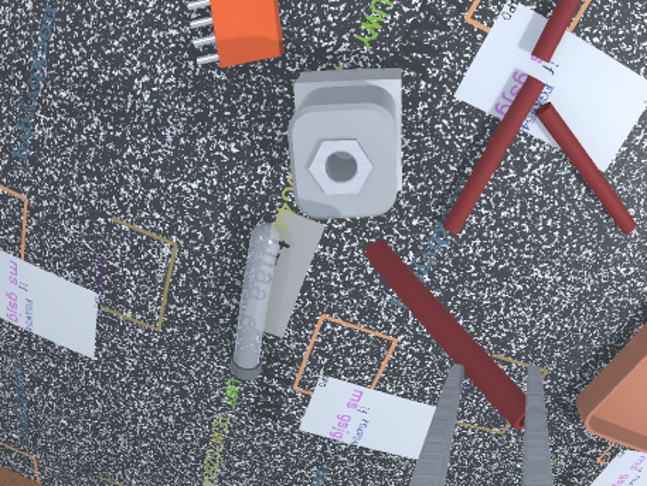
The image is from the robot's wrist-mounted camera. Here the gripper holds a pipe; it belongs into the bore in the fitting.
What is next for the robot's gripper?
Swing the pipe's back end 30° to the left and 7° nearer to the camera, pivoting on its tip. Move the pipe 16.1 mm to the left and 22.5 mm nearer to the camera. Then guide it straight in.
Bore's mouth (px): (340,167)
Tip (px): (376,250)
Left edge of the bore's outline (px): (324,165)
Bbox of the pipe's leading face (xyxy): [365, 239, 387, 260]
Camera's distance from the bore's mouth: 19.9 cm
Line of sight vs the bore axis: 21°
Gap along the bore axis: 15.3 mm
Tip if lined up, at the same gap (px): (336,184)
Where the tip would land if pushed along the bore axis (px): (377,230)
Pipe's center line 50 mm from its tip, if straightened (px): (375,340)
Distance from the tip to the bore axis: 27.7 mm
